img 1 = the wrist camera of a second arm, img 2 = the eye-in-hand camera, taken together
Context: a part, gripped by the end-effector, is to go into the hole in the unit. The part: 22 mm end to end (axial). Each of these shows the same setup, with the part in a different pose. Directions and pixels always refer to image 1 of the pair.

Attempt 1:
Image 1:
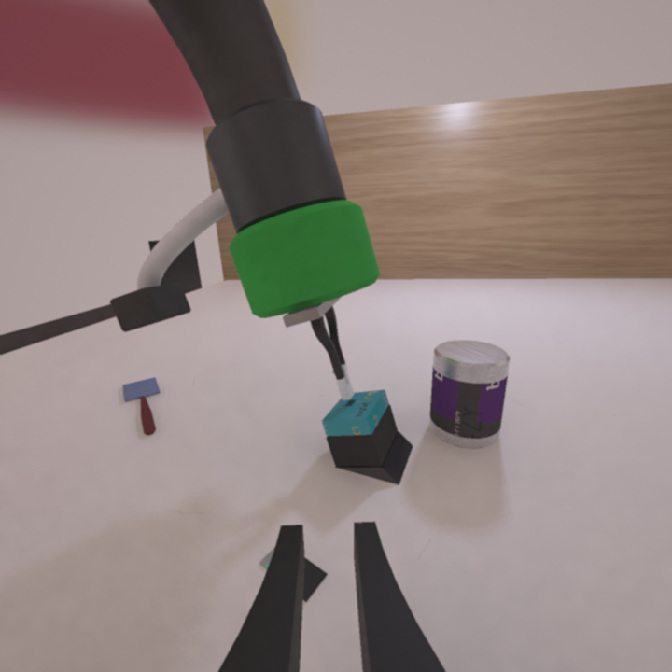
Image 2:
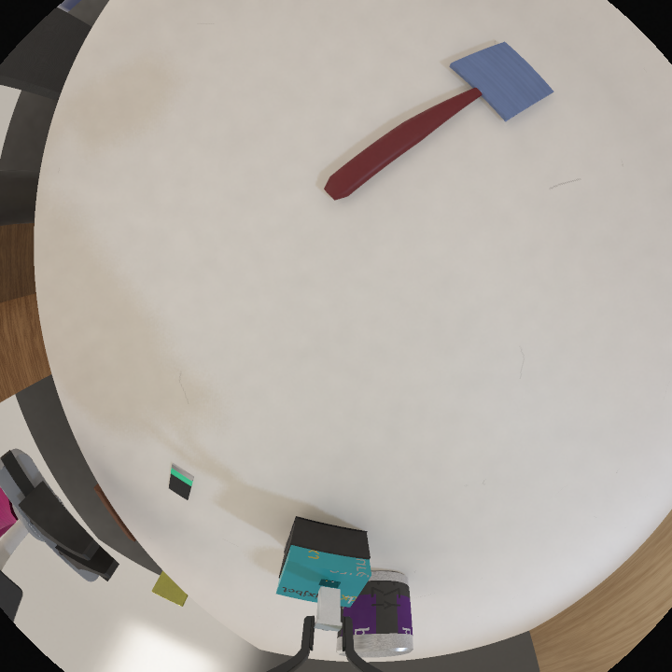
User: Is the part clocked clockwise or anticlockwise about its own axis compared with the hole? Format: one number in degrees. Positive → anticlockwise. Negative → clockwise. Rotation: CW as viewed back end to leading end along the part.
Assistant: 0
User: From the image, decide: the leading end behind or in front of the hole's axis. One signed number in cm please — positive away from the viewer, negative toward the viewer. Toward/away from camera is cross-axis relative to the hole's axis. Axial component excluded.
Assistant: -0.01
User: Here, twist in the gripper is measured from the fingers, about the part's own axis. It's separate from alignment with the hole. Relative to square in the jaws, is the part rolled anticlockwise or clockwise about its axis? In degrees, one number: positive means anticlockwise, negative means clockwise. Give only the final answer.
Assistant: -16
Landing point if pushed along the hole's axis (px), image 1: (350, 403)
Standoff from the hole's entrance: 0.43 cm

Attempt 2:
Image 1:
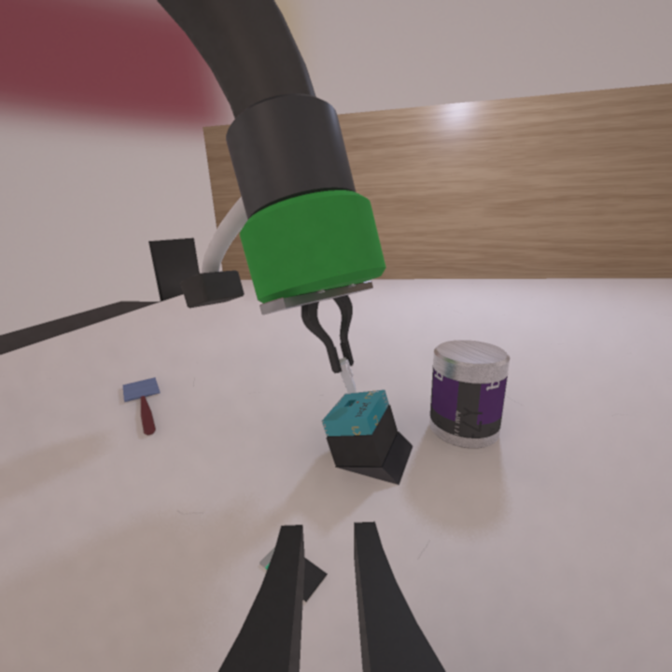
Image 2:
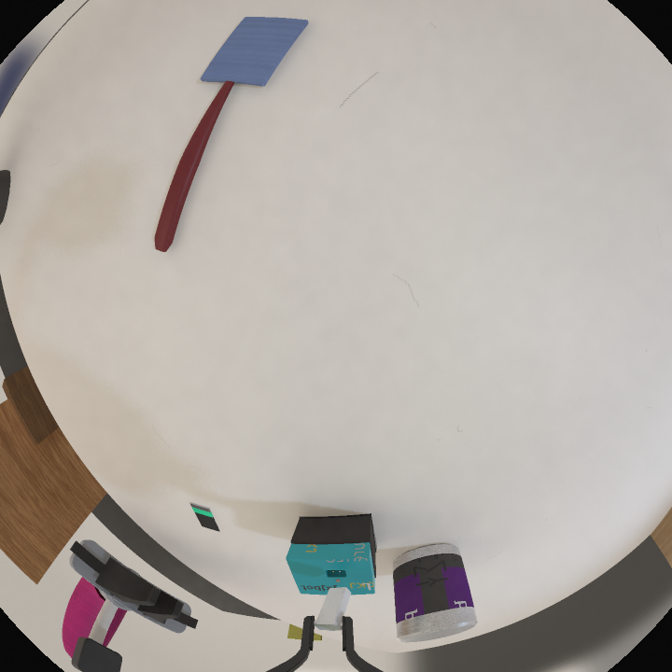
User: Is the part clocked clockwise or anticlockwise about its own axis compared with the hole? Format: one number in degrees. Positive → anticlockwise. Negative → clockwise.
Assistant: 20
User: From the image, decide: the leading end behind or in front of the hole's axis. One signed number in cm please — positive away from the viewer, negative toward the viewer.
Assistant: 0.04
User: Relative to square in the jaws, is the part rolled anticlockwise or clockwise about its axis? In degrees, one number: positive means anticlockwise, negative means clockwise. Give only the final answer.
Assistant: 29
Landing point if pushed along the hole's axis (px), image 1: (355, 401)
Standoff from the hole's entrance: 0.86 cm

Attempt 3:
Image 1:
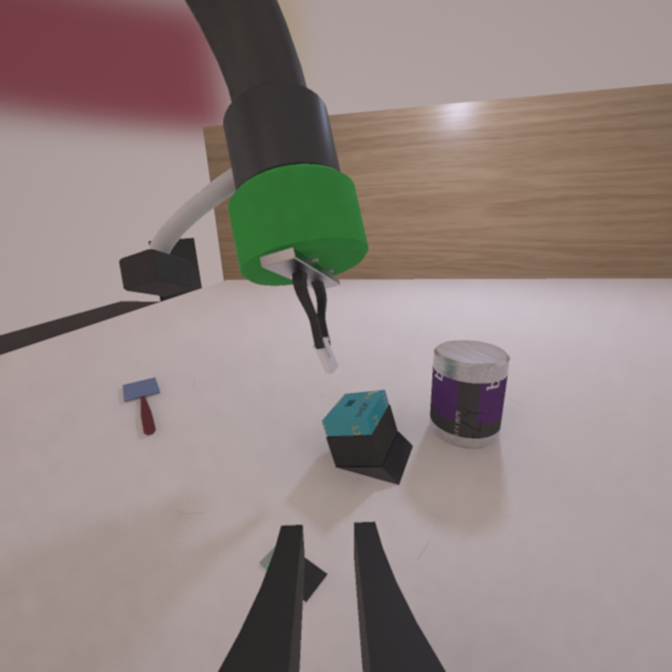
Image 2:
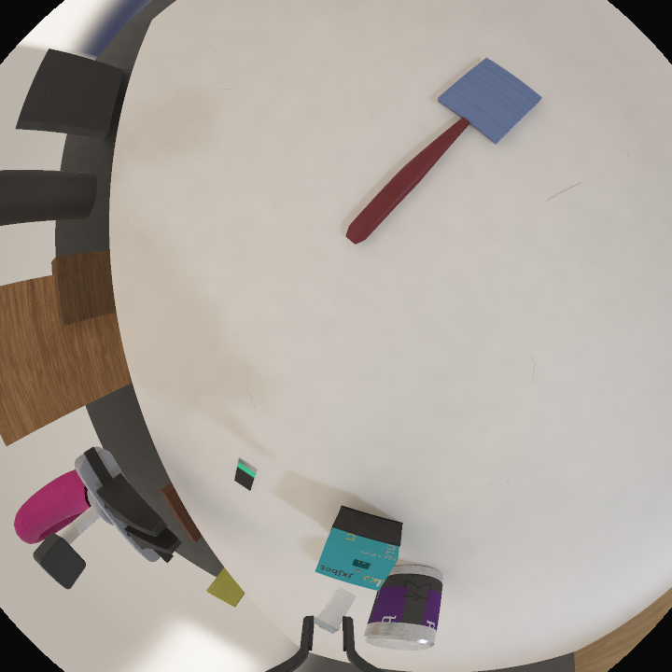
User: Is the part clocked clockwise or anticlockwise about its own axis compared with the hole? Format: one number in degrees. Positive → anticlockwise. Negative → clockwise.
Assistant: -12
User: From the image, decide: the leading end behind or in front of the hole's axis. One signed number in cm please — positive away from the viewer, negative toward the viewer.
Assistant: -0.08
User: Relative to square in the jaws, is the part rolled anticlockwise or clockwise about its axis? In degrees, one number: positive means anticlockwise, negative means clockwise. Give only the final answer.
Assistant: -27
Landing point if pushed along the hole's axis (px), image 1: (343, 405)
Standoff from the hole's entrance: 2.61 cm
